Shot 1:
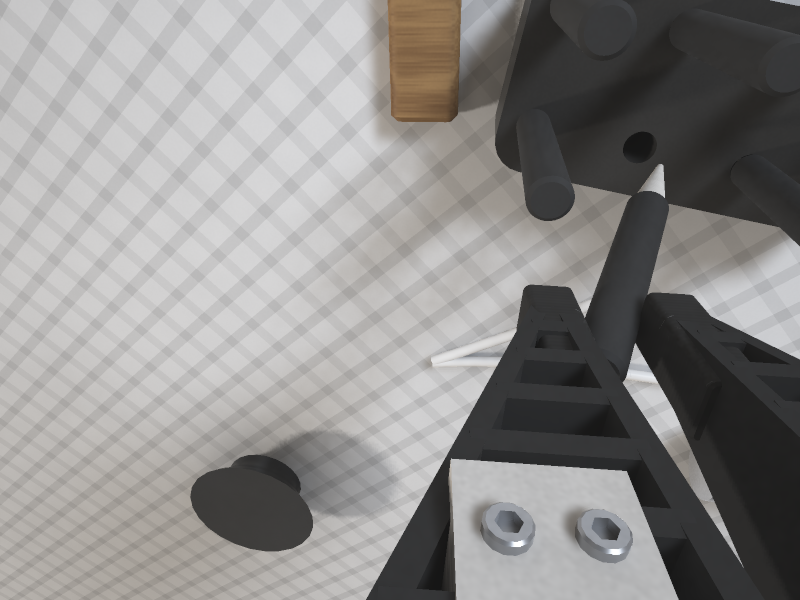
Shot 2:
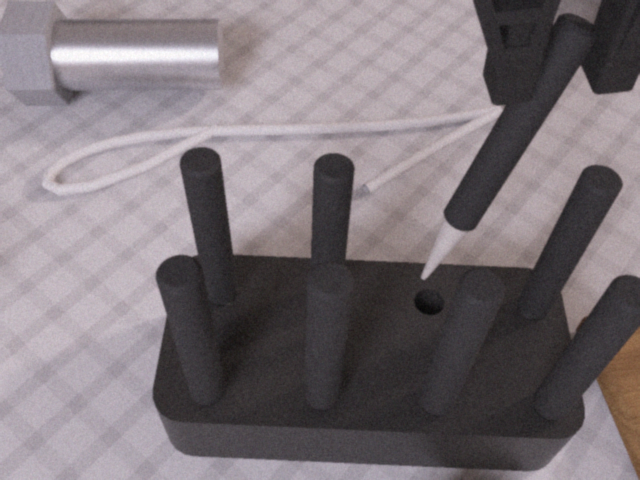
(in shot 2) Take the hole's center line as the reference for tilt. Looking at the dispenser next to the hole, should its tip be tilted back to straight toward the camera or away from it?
Its tip should be tilted back away from the camera.
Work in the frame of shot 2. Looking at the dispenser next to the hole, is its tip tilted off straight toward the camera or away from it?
Its tip is tilted off toward the camera.
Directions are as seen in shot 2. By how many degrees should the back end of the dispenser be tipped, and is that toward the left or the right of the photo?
12°, toward the left.
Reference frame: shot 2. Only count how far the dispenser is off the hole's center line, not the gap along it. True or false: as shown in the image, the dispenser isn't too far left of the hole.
False
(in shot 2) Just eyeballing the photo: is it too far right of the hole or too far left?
It's too far left.
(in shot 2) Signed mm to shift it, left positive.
-3.7 mm
